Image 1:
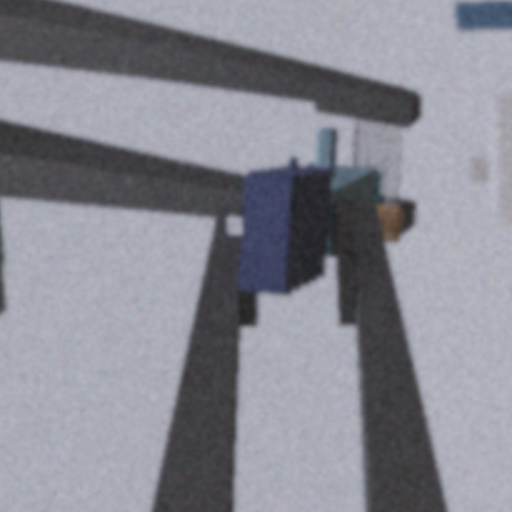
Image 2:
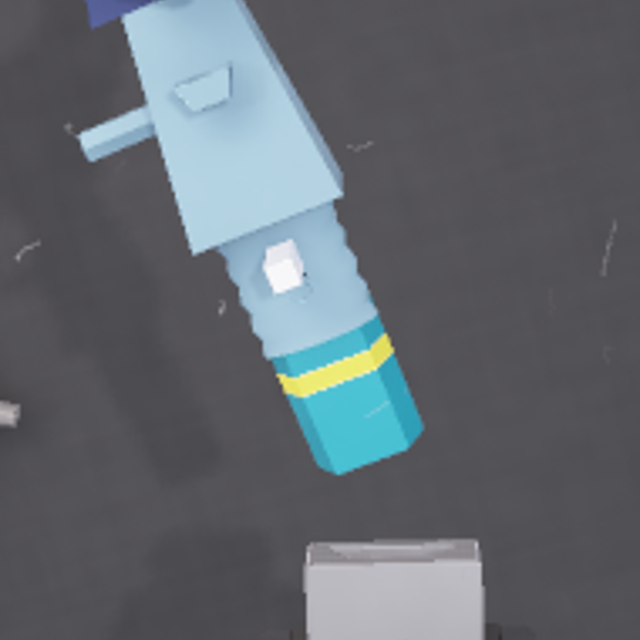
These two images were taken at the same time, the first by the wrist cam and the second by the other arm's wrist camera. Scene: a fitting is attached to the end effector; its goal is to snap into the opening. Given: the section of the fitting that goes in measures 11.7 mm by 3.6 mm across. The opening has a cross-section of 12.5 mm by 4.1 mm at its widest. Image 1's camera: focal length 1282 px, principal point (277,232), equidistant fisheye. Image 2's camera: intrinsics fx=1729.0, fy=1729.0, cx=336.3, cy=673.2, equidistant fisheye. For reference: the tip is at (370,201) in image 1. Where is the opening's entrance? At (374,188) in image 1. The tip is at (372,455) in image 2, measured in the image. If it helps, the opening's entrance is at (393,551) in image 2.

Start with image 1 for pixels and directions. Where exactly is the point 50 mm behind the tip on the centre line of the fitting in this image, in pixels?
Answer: (308,220)

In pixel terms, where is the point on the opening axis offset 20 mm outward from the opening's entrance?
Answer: (369,231)

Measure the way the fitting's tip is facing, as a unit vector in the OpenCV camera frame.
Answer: [0.26, -0.08, 0.96]

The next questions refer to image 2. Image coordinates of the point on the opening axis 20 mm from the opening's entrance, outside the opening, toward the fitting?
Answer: (387,361)

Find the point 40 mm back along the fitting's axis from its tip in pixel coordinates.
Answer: (219,96)

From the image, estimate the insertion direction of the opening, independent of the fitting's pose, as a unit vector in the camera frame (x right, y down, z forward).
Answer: [0.04, 0.94, 0.33]

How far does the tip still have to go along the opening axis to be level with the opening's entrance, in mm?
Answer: 10.3 mm

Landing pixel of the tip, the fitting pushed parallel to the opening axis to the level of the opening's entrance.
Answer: (375,552)

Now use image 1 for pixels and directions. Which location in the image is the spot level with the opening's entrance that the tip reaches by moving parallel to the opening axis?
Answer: (373,180)

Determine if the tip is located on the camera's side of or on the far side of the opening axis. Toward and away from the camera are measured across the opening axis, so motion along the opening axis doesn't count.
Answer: Camera's side

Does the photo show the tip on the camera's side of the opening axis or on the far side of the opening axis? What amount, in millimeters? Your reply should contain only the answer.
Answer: Camera's side, 1.8 mm

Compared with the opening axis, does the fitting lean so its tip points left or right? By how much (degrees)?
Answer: Right, 10 deg

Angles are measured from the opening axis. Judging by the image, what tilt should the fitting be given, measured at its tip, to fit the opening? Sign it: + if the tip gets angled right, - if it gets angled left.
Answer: -10°

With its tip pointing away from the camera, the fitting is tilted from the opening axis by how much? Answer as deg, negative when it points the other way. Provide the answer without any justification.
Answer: 19

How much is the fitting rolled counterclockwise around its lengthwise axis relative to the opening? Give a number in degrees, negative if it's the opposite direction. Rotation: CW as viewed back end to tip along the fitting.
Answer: 0
